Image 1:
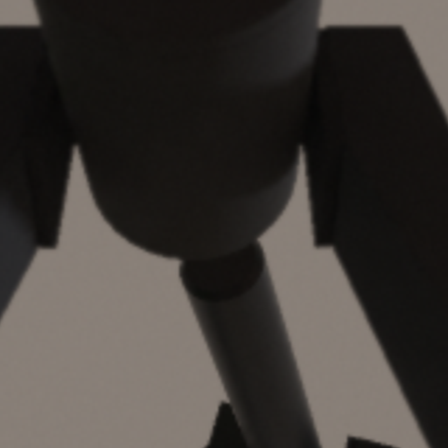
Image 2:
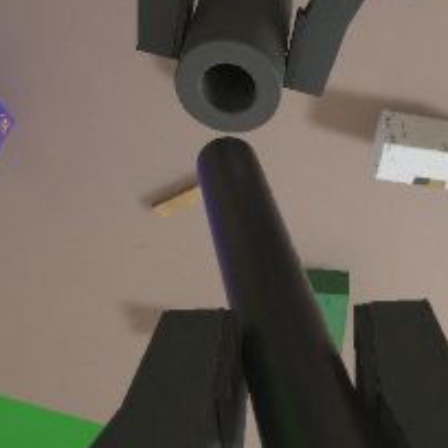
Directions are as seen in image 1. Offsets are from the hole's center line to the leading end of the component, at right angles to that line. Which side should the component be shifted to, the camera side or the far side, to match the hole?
The far side, 1.6 mm.

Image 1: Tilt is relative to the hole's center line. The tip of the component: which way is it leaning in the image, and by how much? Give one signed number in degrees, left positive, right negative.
10.8°

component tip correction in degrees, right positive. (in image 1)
10.8

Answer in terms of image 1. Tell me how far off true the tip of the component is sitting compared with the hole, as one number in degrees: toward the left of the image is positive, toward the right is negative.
10.8°

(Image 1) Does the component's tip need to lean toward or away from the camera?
It needs to lean toward the camera.

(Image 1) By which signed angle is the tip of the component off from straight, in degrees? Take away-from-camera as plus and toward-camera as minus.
+17.4°

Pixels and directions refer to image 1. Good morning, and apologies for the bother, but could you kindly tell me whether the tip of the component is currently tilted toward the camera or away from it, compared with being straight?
Away

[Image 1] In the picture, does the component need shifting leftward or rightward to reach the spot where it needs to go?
It needs shifting leftward.

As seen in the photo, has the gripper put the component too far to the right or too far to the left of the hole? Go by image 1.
It has put it too far to the right.
